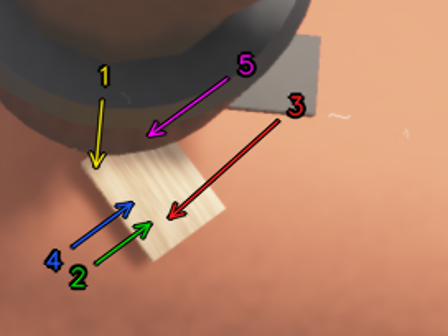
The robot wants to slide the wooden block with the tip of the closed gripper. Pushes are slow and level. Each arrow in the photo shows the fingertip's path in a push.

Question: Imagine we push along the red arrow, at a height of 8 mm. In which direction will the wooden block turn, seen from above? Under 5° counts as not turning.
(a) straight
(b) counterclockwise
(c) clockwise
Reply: c
